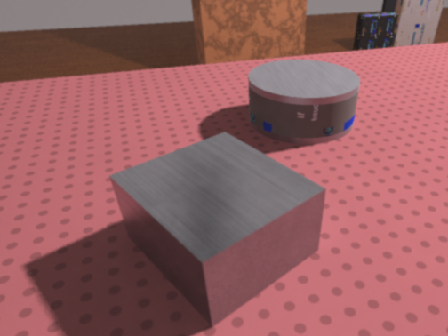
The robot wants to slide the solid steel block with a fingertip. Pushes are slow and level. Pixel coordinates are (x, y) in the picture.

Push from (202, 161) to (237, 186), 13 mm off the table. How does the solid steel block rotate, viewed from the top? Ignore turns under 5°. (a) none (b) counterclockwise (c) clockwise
c
